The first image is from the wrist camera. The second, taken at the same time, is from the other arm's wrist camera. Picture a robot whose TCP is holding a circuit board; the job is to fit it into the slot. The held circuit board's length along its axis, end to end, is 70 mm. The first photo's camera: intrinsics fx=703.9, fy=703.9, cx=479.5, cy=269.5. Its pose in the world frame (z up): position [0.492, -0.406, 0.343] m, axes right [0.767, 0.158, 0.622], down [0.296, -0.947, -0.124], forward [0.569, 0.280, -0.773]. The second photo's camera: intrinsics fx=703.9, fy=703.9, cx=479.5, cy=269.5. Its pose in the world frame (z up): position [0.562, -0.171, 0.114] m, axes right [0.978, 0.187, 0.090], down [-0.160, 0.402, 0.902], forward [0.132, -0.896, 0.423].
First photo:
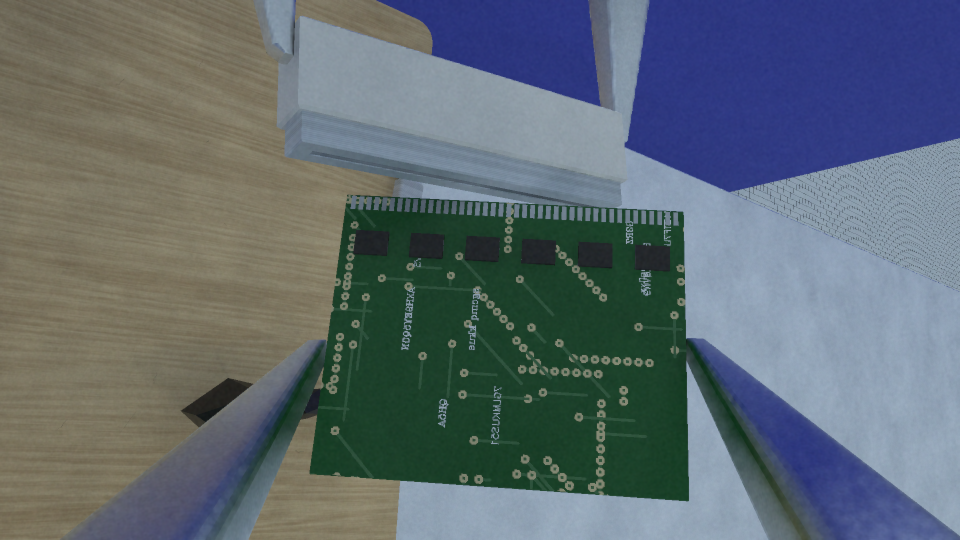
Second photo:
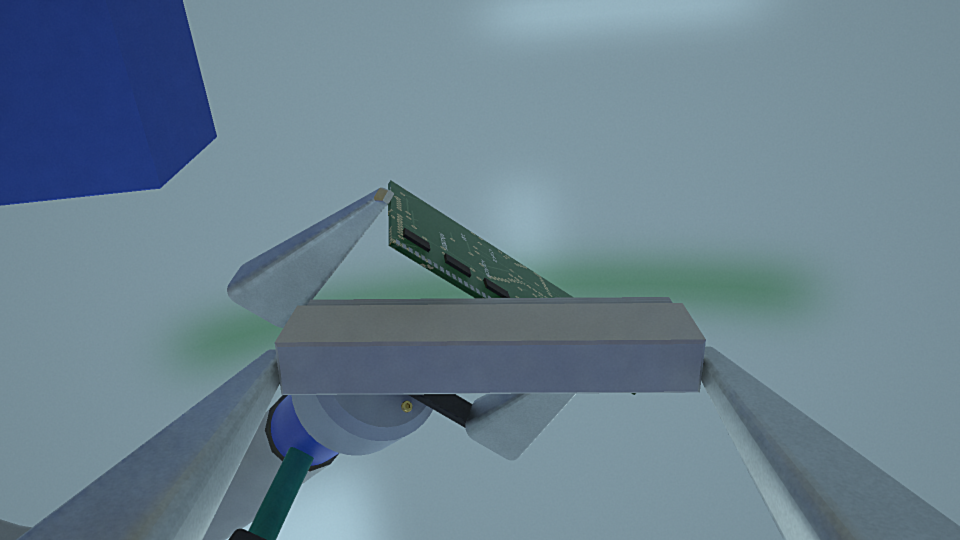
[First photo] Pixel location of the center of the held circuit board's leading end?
(513, 203)
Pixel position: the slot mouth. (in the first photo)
(473, 184)
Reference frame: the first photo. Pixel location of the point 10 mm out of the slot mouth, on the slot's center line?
(475, 222)
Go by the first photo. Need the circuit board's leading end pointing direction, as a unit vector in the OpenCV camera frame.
[0.07, -0.95, 0.30]
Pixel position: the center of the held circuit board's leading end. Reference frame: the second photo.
(521, 323)
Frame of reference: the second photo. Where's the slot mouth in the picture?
(489, 316)
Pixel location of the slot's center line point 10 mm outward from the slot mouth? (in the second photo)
(489, 301)
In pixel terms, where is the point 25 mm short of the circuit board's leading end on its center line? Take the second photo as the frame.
(507, 289)
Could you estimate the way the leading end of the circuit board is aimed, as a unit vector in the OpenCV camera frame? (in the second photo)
[0.12, 0.35, -0.93]
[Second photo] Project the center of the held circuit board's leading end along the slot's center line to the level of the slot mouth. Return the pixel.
(522, 331)
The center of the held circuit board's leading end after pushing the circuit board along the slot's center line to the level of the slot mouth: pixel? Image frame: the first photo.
(512, 184)
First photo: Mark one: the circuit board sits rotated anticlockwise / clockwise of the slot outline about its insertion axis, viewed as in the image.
anticlockwise
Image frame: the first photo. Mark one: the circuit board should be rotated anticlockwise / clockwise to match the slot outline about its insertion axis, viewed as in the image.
clockwise
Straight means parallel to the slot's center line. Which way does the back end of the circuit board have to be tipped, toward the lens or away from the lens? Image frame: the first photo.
Away from the lens
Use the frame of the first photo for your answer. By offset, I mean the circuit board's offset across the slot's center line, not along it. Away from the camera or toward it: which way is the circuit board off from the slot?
away
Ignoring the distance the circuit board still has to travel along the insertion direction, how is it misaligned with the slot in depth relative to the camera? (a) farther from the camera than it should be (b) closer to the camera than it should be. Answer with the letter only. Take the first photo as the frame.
a
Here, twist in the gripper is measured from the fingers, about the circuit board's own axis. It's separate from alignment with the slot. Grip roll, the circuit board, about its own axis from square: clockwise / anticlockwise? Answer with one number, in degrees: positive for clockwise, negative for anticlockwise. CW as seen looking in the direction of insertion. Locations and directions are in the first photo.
0
